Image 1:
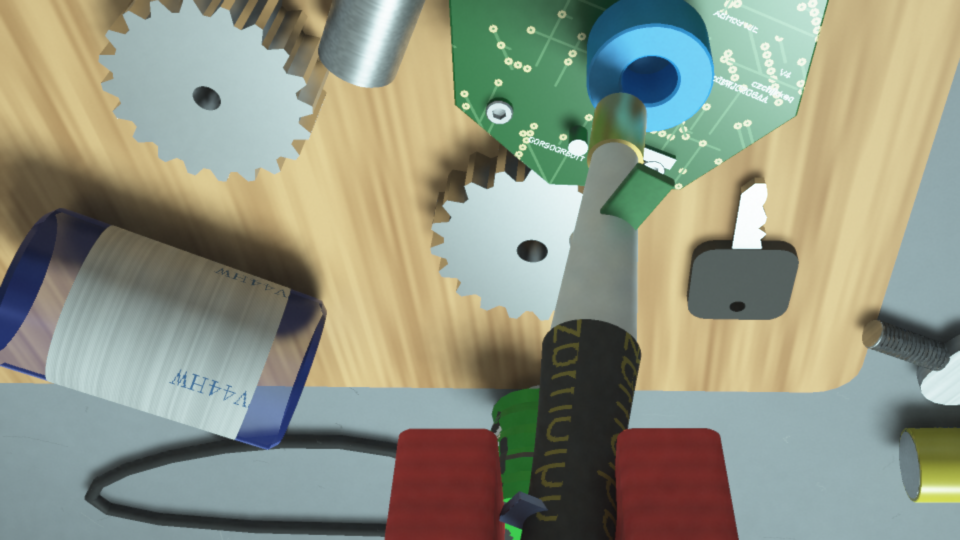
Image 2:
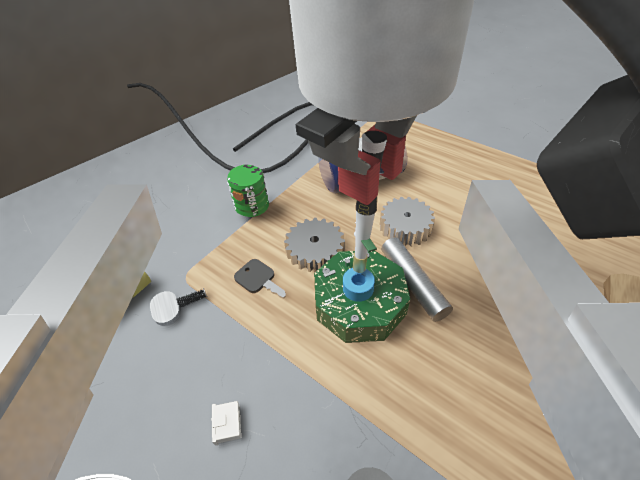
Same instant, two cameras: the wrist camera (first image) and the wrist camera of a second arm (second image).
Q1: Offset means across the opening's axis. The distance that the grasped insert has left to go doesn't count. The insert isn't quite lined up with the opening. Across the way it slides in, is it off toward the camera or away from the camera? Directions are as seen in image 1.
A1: away
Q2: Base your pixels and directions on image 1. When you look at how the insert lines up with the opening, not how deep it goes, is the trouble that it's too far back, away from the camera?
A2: Yes
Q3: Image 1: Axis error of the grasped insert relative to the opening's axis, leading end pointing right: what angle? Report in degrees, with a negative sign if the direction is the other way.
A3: 5
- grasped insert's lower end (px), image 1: [620, 113]
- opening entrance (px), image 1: [649, 81]
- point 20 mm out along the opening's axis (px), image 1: [655, 154]
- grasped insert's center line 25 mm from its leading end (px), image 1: [608, 212]
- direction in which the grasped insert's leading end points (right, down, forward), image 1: [0.19, -0.71, 0.68]
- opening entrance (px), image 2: [358, 279]
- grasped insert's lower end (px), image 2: [359, 268]
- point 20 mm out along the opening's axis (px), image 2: [359, 260]
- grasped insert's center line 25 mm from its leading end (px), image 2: [362, 241]
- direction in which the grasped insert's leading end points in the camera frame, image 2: [-0.01, 0.72, 0.70]
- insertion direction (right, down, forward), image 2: [0.04, 0.66, 0.75]
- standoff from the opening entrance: 4.6 mm
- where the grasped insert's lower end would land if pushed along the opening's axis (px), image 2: [359, 272]
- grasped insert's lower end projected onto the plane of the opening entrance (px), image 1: [620, 98]
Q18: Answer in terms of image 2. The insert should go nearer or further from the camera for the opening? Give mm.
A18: Nearer, 5.7 mm.
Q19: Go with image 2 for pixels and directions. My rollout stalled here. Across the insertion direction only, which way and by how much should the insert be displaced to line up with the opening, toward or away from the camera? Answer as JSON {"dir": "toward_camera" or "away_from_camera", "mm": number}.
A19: {"dir": "toward_camera", "mm": 5.7}
